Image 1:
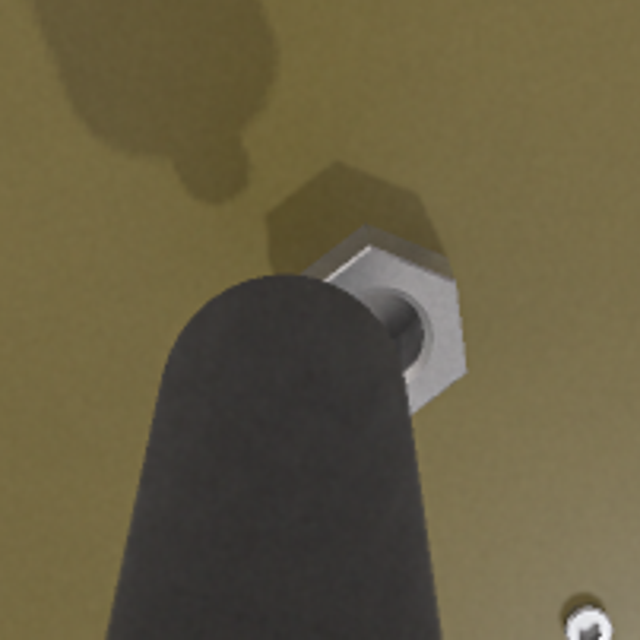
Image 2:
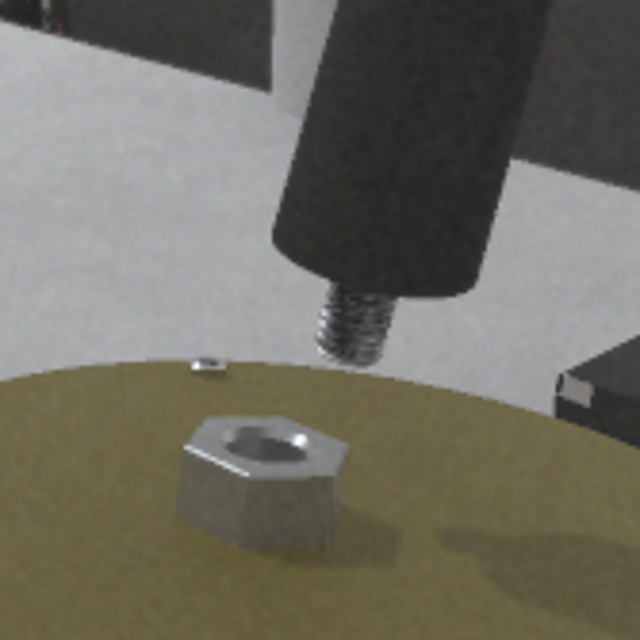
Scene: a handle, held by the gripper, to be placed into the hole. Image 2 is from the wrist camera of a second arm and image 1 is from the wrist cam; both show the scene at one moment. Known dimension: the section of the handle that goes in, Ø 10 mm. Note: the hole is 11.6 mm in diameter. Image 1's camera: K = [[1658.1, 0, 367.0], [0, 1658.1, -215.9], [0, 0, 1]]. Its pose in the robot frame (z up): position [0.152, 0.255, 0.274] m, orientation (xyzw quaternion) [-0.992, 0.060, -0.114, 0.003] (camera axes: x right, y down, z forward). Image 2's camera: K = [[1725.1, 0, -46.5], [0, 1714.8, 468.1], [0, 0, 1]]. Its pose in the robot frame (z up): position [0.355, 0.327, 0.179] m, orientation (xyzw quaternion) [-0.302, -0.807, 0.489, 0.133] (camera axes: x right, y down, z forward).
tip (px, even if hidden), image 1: (284, 374)
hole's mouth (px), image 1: (381, 338)
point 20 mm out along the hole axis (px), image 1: (391, 394)
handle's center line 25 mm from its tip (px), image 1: (282, 422)
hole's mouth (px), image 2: (267, 444)
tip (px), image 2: (346, 352)
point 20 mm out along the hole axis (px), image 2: (286, 310)
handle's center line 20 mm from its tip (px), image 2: (382, 222)
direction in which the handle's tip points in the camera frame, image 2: [-0.14, 0.86, 0.49]
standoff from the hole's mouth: 12 mm
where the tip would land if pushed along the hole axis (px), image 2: (334, 430)
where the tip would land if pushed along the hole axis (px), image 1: (284, 341)
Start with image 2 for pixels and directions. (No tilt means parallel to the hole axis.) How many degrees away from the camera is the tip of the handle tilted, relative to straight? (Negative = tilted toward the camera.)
5°
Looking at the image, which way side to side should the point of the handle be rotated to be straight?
Right
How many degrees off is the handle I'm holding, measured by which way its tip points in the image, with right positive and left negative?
-6°
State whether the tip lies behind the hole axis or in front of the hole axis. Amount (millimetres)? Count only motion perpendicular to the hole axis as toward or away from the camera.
9 mm behind
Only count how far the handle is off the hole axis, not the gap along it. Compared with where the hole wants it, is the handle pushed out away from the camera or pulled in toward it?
Pushed out
